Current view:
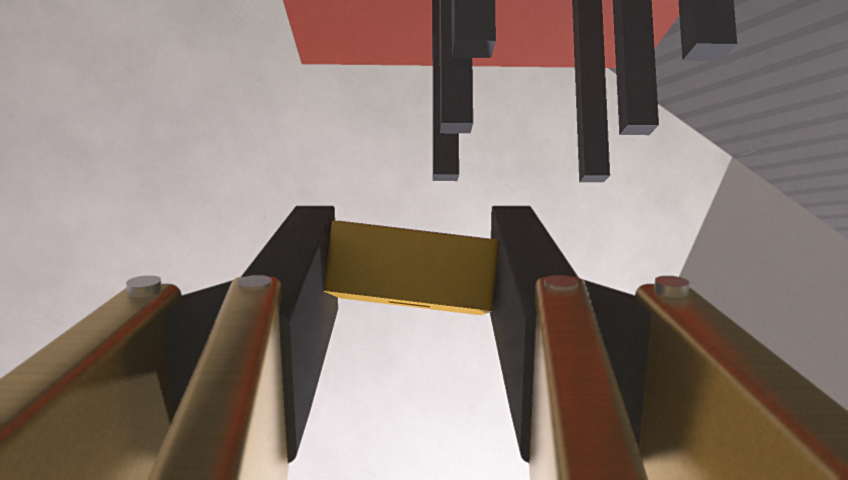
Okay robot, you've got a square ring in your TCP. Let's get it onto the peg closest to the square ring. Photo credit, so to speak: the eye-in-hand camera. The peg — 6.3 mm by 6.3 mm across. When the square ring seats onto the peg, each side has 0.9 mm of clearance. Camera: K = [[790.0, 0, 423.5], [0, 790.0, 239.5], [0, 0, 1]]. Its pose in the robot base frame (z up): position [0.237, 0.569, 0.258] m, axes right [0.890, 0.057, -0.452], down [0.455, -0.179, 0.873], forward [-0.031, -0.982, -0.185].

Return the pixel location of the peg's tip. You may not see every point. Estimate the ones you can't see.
(456, 128)
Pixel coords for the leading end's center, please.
(416, 239)
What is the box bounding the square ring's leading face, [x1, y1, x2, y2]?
[331, 219, 500, 256]
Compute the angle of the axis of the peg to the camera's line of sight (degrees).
71
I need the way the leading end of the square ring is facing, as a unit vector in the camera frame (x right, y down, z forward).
[0.12, -0.99, 0.12]
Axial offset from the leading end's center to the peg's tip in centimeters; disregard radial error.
2.30 cm
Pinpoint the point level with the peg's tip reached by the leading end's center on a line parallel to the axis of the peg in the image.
(417, 128)
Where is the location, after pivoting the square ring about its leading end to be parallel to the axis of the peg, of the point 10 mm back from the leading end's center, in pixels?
(416, 289)
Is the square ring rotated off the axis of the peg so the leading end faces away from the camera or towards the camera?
Towards
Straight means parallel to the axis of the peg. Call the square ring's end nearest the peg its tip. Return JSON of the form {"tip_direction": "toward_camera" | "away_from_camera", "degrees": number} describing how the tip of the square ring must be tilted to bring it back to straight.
{"tip_direction": "away_from_camera", "degrees": 4}
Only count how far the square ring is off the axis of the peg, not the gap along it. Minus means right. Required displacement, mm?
-8.0 mm
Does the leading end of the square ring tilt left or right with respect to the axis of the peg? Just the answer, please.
Right
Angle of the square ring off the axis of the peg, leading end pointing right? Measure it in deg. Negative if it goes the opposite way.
7
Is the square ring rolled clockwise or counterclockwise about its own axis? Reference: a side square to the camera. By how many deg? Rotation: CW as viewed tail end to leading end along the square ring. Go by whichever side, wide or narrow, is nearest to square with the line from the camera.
2 degrees counterclockwise
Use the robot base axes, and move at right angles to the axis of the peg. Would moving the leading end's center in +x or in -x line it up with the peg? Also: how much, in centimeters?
0.71 cm +x
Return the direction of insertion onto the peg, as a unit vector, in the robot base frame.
[-0.45, -0.01, -0.89]
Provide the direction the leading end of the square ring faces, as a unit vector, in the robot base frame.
[-0.35, 0.07, -0.94]
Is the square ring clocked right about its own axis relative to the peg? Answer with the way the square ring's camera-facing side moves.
No
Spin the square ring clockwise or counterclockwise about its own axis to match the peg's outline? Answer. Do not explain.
Clockwise
